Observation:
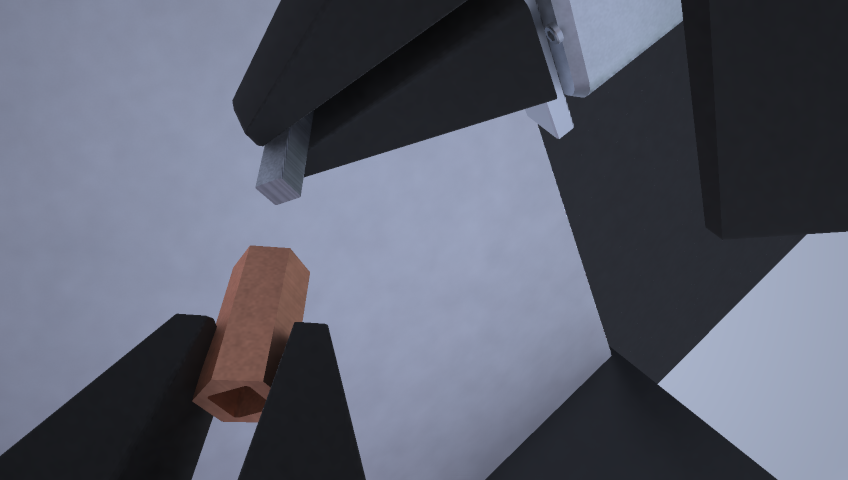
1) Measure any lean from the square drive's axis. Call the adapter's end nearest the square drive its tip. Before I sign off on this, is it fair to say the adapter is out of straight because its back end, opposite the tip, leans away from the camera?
No
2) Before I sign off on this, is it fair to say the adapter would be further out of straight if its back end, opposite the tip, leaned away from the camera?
No
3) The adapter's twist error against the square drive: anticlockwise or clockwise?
The twist error is clockwise.
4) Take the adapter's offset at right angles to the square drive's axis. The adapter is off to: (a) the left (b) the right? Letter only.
b
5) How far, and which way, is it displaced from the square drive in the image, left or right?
1.4 mm right
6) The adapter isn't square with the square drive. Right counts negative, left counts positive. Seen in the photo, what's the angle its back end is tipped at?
2°
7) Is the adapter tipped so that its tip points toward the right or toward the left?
Its tip points toward the right.
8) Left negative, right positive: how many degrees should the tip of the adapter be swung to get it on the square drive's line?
-2°
